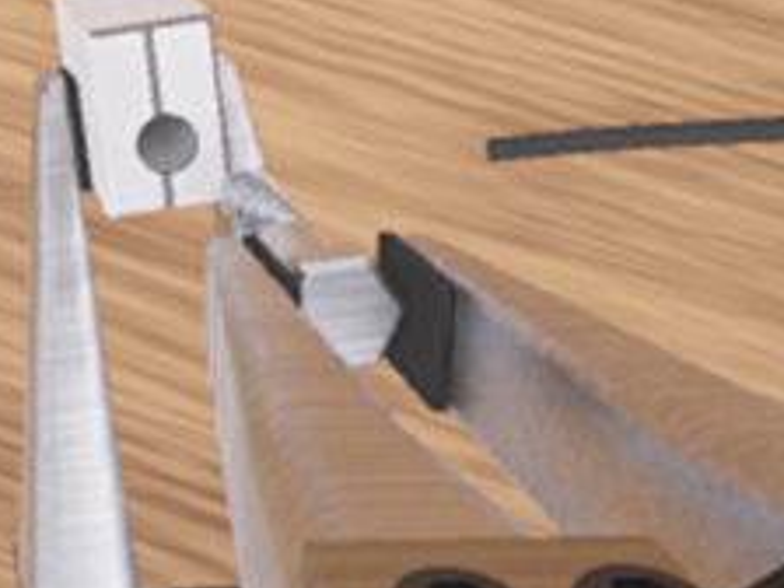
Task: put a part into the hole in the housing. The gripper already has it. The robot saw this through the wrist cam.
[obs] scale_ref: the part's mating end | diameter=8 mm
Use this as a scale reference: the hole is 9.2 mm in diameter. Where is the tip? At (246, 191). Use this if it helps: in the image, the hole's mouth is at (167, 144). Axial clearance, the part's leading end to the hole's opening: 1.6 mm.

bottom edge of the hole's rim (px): (165, 175)
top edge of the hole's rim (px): (168, 112)
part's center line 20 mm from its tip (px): (279, 236)
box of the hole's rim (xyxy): [134, 112, 199, 175]
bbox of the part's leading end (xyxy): [218, 165, 273, 217]
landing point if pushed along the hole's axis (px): (243, 188)
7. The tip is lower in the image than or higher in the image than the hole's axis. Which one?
lower
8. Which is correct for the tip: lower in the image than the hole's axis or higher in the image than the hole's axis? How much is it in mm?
6 mm lower
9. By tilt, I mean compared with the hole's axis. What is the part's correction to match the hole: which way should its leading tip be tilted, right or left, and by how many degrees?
Left, 3 degrees
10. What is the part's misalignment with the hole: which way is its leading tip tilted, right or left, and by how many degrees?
Right, 3 degrees
